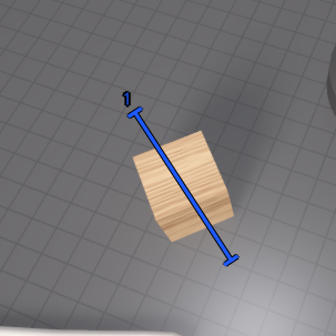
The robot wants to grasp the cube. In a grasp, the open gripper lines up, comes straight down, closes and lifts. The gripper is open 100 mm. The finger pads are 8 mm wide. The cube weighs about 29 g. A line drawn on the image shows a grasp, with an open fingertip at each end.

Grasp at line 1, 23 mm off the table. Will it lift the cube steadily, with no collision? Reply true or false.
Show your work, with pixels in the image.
Open fingertips: (134, 112) and (231, 260)
Way in: clear.
The fingers overlap it by 14 mm from their tips.
Width at the pads: 38 mm
Once gripped, the pads press on it about 10° from head-on.
Weight: about 29 g
Center of mass: (185, 188), 1 mm horizontally from the middle of where it's gripped
The pads can hold that.
Answer: true
